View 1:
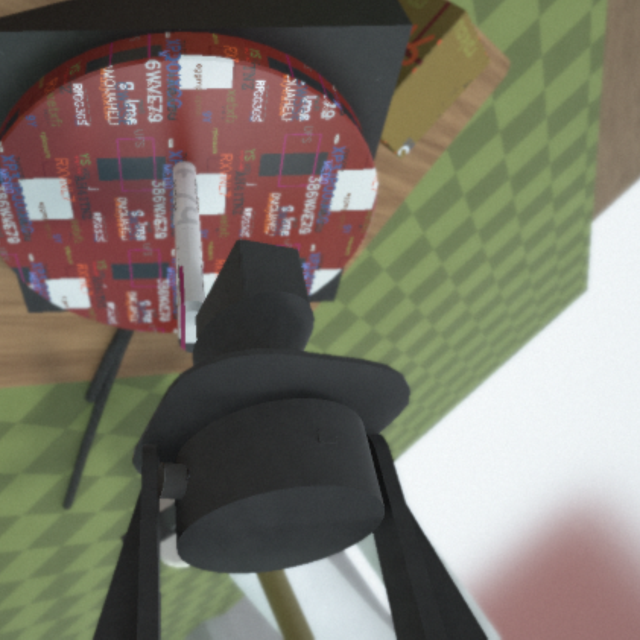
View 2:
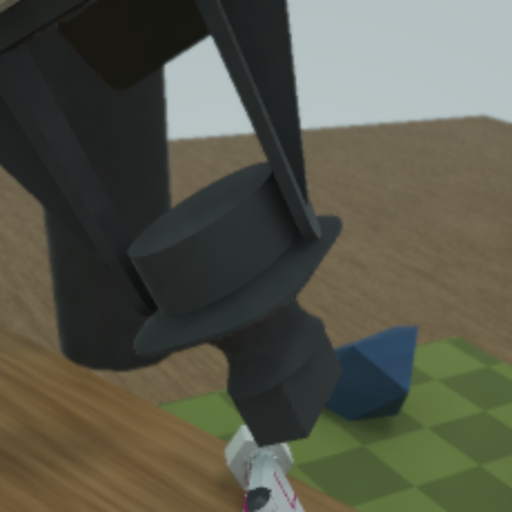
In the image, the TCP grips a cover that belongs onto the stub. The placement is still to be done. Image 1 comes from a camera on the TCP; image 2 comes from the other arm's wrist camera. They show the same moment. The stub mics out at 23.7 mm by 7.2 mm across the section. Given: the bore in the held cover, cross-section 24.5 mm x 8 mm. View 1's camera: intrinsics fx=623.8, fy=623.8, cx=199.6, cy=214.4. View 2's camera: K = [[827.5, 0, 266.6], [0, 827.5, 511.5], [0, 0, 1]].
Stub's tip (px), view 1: (192, 332)
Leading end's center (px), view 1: (243, 285)
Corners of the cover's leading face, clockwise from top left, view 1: (237, 237), (299, 248), (249, 326), (194, 318)
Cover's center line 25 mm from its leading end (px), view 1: (256, 380)
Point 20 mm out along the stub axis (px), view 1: (196, 402)
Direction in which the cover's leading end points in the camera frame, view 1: [-0.06, -0.72, 0.69]
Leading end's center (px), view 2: (302, 407)
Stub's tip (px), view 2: (256, 477)
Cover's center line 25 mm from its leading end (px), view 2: (260, 324)
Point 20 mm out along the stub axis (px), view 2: (218, 410)
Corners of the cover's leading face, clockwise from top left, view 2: (296, 381), (344, 369), (308, 438), (257, 448)
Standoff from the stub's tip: 2.2 mm
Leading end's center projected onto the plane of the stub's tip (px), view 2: (305, 414)
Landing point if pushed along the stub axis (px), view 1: (242, 278)
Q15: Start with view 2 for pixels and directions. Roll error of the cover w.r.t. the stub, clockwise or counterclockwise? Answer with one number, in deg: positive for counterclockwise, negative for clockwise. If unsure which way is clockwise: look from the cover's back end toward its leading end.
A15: -17
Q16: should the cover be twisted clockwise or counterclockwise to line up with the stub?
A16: counterclockwise
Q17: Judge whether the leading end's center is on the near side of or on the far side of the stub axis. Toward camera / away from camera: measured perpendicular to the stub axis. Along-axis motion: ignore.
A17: Far side
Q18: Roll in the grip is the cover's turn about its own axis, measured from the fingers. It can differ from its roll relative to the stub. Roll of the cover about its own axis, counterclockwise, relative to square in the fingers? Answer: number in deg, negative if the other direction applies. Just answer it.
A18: -17
